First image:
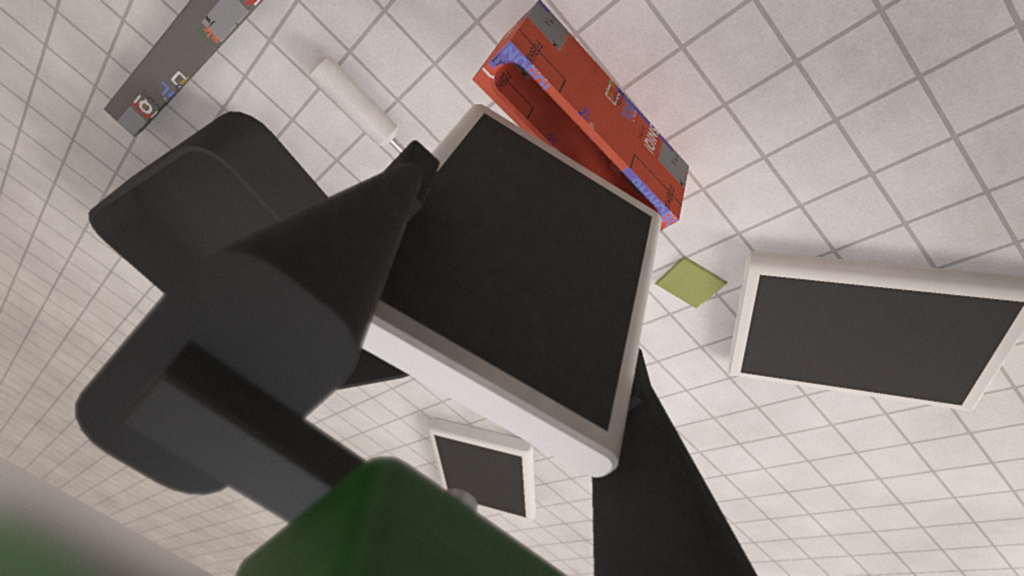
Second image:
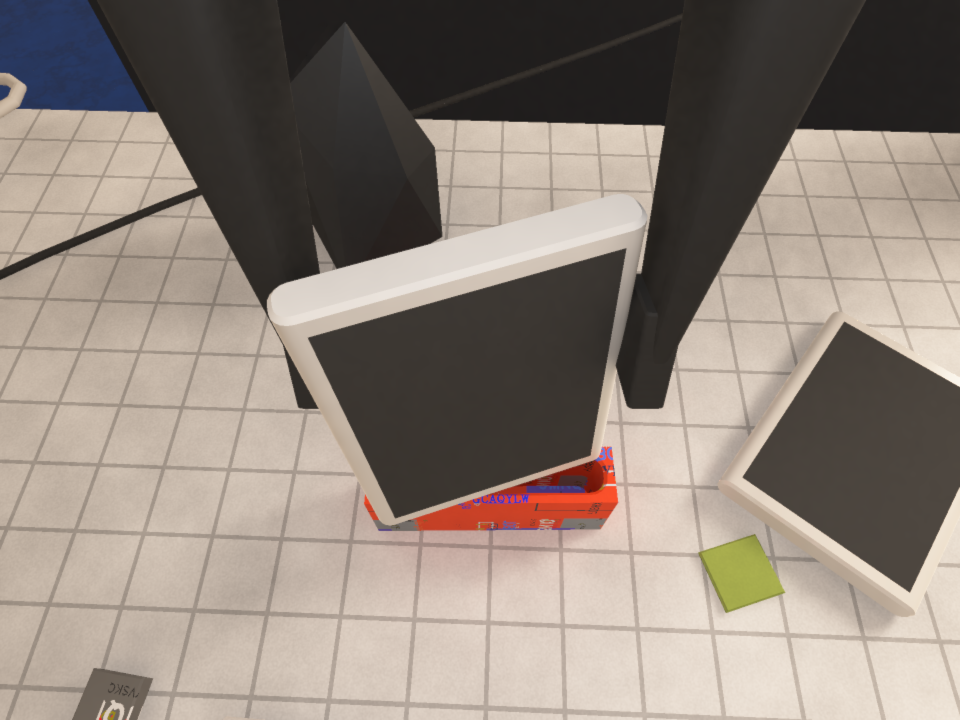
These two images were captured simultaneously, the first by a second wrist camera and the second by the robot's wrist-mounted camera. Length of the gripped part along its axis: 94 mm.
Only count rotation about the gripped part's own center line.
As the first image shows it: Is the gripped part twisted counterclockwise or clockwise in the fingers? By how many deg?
counterclockwise, 17 degrees
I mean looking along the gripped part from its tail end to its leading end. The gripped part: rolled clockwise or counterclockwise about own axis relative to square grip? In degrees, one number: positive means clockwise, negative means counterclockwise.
-17
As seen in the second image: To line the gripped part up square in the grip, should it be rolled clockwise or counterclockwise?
clockwise
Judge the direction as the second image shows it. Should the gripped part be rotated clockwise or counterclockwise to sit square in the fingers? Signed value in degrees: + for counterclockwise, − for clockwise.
-17
